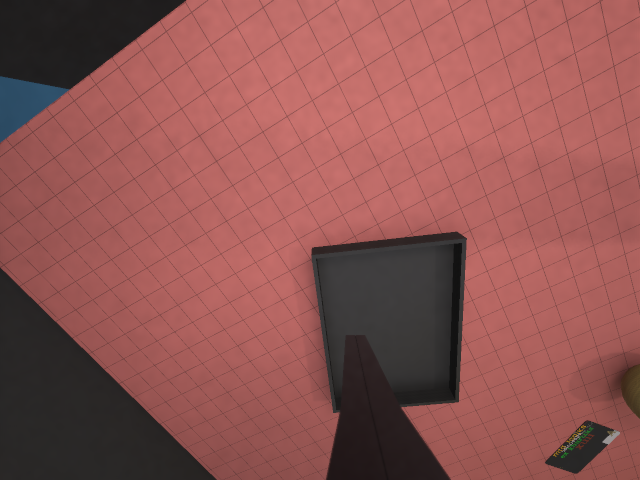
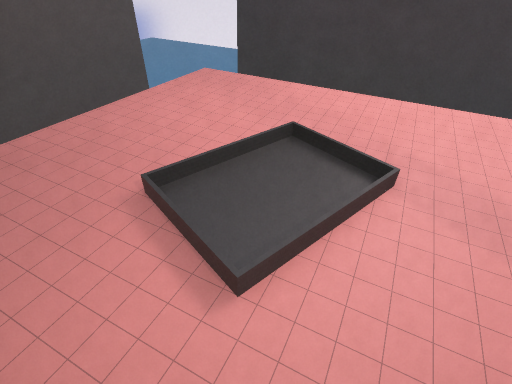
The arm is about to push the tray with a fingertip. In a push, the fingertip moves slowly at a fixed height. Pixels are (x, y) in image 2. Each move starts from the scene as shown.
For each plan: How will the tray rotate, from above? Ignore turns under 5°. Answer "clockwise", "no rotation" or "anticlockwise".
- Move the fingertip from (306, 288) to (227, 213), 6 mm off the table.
clockwise
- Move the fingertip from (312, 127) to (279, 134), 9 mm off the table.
anticlockwise
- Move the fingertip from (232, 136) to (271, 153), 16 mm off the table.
clockwise
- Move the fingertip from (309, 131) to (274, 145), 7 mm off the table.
anticlockwise
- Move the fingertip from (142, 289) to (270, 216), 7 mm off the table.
anticlockwise
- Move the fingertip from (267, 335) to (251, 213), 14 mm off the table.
clockwise
